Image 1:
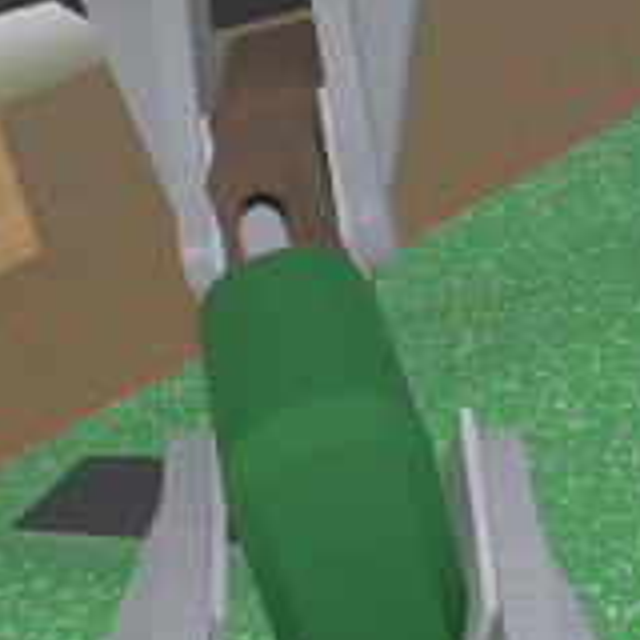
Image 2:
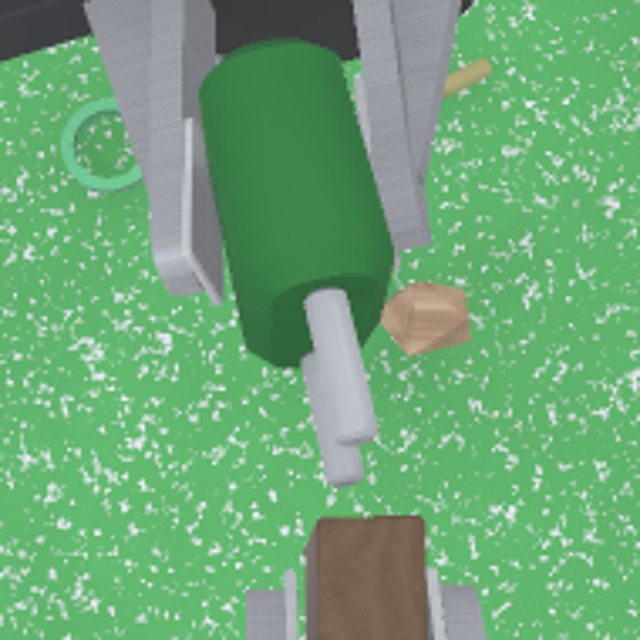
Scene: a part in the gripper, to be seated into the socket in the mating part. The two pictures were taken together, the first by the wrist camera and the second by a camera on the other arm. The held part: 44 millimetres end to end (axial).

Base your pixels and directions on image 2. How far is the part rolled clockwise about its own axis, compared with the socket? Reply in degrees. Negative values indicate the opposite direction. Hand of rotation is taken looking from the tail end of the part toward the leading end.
1

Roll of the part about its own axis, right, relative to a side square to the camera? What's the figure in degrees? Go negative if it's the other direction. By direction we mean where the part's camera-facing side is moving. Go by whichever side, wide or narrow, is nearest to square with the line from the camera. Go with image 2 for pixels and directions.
6

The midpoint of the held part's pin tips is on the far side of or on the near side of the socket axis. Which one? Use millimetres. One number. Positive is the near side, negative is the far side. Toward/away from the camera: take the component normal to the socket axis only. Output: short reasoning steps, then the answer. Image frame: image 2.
Image 2: leading end at (352, 464), socket at (358, 532)
Image 1: leading end at (283, 299), socket at (286, 290)
Let g be the gap along the axis, d the offset away from image 2's camera, and s the offset to the right in image 2
s ≈ -0.5 mm
In image 2 it looks 7.2 mm out along the axis: 0.99 g - 0.1 d = 7.2
In image 1 it looks 1.0 mm out along the axis: 0.49 g + 0.84 d + 0.23 s = 1.0
Solving: g = 7.0 mm, d = -2.8 mm
Answer: 2.8

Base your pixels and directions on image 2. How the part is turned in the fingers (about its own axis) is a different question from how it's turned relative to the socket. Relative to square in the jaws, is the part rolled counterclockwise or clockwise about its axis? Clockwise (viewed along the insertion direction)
counterclockwise

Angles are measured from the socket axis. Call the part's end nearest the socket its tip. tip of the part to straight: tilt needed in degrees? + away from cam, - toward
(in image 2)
+3°

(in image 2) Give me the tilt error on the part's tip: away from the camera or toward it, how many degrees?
Toward the camera, 3°

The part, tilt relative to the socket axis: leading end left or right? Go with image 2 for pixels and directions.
right

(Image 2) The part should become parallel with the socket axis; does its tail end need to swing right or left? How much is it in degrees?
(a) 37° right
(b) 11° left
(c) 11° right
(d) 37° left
c
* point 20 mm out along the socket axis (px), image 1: (276, 389)
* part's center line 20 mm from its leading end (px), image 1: (313, 408)
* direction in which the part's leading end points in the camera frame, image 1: [-0.04, -0.39, 0.92]
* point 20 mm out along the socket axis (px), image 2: (352, 349)
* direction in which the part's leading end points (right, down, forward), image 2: [0.16, 0.92, -0.35]
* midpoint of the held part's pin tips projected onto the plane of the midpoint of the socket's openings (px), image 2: (353, 529)
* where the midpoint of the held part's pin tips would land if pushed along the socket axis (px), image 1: (286, 268)

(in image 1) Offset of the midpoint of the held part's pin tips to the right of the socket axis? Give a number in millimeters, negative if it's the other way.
-0.3
